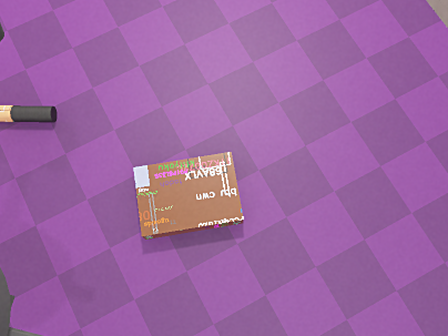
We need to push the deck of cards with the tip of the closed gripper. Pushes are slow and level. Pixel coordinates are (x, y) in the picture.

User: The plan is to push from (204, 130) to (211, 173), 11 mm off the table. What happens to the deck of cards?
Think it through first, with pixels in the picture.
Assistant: In the picture, it goes mostly down.
The center of mass is at (188, 195).
The push's line passes right of the center of mass.
Pushing down, right of the center of mass, turns it clockwise.
Answer: It slides, and turns clockwise by about 20° (seen from above).
